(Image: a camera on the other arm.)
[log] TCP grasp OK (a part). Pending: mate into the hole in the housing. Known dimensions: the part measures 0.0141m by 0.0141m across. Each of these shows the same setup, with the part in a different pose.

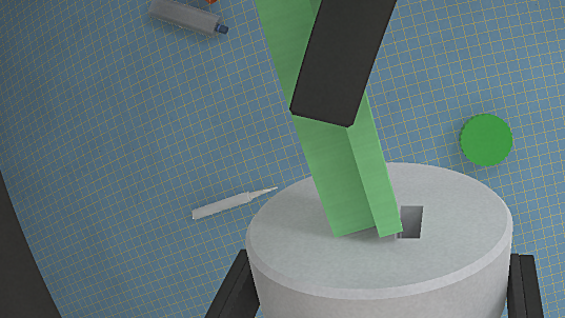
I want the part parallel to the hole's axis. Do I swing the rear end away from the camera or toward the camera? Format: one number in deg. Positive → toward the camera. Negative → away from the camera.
-2
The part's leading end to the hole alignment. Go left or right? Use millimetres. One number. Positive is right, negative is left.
5
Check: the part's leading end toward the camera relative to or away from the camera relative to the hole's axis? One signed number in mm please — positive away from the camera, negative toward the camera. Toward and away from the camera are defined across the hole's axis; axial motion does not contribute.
-3
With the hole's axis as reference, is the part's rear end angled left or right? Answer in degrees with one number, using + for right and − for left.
-12
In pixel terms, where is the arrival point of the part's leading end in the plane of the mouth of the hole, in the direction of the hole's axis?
(367, 229)

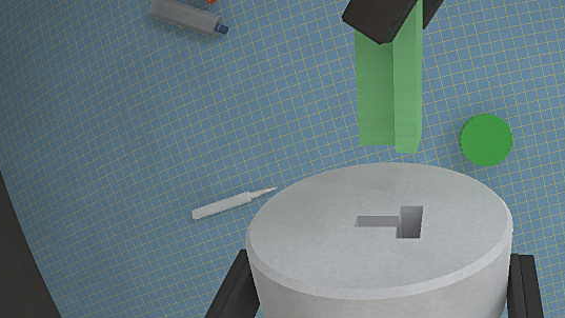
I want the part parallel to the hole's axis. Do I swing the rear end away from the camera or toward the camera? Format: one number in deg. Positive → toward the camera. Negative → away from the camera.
0
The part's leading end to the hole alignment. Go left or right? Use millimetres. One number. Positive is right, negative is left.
-1
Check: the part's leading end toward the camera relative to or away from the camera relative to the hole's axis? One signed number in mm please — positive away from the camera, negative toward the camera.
19
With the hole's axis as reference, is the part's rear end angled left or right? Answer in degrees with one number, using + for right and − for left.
0
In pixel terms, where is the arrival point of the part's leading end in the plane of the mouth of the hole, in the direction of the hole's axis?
(391, 184)

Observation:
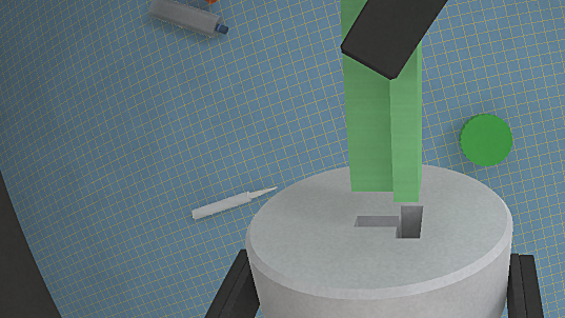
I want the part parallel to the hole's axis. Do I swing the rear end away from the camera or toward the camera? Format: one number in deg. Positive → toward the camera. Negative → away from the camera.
0
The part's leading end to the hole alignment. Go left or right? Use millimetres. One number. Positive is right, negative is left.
0
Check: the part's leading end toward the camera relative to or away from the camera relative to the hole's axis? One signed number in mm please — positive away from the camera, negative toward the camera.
0
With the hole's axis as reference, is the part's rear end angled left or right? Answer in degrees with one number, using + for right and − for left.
0
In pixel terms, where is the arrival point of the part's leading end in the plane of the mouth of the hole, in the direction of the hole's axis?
(388, 221)
